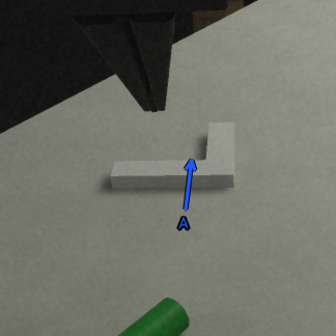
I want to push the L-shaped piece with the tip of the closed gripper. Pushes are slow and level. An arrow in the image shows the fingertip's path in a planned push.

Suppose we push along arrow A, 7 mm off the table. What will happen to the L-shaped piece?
It slides along with almost no turn.
